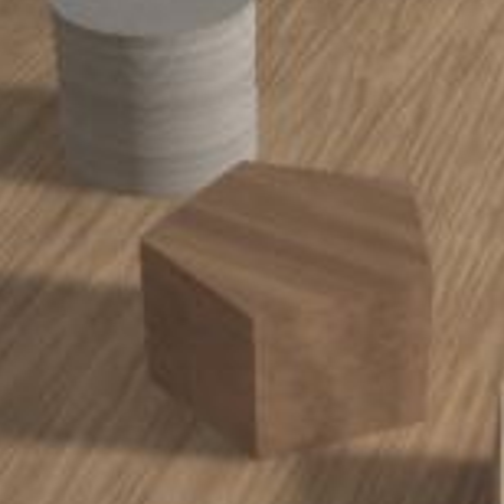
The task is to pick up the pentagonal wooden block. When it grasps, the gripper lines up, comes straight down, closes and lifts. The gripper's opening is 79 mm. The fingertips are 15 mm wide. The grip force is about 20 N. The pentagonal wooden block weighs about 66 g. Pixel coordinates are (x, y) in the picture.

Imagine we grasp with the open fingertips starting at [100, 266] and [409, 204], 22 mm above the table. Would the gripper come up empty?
Yes
